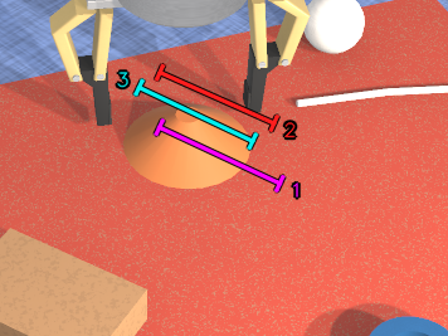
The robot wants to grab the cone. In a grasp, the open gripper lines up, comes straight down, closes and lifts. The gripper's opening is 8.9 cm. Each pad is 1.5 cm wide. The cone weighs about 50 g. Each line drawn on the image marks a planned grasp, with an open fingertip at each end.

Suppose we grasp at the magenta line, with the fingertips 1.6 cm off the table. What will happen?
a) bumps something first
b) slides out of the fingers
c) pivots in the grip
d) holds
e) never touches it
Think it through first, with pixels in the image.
Open fingertips: (159, 127) and (279, 183)
Way in: a finger hits the cone at (165, 117).
Answer: a
